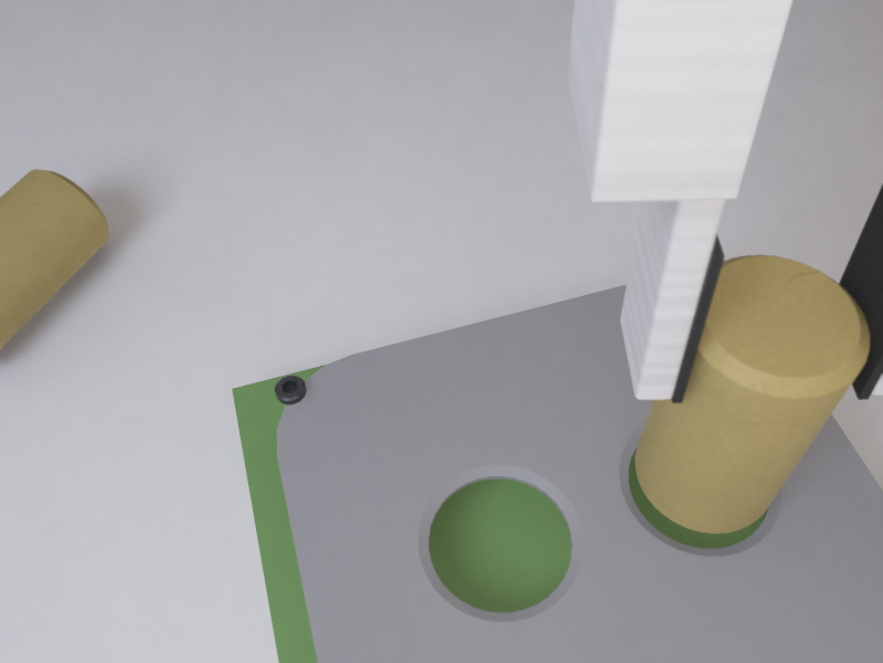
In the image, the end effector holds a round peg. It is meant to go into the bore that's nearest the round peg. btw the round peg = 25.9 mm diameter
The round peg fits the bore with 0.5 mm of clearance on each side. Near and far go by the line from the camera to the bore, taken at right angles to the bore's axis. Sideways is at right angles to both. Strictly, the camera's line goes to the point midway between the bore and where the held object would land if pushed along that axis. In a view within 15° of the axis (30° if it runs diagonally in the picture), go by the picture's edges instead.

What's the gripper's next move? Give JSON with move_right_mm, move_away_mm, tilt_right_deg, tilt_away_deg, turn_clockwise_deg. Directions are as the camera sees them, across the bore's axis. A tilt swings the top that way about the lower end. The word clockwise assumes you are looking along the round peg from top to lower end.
{"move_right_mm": 0.1, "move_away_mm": -0.1, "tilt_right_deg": 0, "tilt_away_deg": 0, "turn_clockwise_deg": 0}
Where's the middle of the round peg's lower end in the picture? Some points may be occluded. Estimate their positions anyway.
[701, 473]
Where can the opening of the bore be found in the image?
[699, 479]
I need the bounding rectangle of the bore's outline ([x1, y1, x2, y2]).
[629, 420, 770, 545]
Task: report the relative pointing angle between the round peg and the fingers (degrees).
6
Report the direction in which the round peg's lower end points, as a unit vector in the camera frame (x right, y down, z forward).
[0.03, 0.59, 0.81]
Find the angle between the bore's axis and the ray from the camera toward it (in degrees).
30
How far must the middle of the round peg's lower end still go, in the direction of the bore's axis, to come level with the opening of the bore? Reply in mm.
2.3 mm
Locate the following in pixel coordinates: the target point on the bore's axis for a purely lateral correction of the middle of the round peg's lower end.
[702, 474]
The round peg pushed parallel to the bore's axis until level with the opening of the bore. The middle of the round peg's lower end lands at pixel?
[699, 479]
